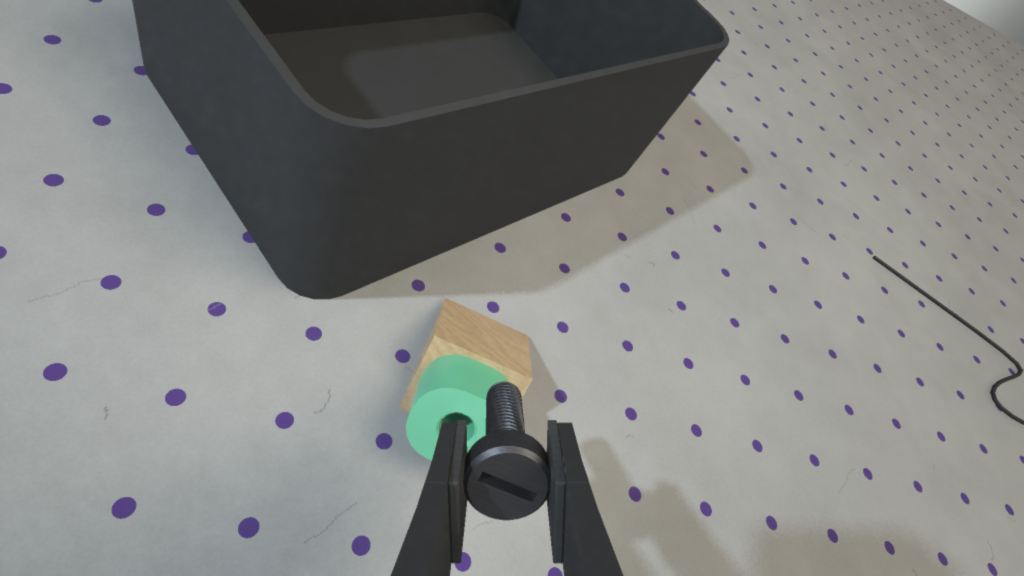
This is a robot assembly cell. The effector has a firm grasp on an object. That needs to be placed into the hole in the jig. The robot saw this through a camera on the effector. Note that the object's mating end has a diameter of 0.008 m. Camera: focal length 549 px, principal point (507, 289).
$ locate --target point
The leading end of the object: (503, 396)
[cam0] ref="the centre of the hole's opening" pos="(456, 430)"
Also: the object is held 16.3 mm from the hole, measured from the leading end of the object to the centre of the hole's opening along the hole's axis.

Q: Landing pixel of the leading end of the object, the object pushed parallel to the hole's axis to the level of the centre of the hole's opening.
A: (503, 364)

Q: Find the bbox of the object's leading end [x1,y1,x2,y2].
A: [486, 381, 520, 411]

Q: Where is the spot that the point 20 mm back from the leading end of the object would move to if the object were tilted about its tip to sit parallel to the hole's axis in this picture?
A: (504, 449)

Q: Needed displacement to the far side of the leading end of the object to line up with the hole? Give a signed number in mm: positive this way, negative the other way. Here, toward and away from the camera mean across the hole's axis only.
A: +20

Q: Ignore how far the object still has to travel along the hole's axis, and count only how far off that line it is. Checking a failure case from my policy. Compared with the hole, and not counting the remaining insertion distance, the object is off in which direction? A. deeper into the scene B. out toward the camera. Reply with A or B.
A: B

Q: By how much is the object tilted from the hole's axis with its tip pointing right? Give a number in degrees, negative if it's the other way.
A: -1.0

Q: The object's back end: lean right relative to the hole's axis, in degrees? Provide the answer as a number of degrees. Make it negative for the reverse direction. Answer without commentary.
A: +1.0

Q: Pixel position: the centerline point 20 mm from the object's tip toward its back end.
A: (506, 449)

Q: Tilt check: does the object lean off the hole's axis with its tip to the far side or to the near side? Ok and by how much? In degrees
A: 0.0°

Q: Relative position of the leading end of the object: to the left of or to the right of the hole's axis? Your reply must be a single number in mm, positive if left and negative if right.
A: -11

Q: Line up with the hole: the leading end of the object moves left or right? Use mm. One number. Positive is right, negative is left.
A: -11

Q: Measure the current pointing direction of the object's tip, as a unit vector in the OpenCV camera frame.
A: [-0.03, -0.31, 0.95]

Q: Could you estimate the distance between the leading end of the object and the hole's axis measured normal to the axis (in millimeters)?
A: 23
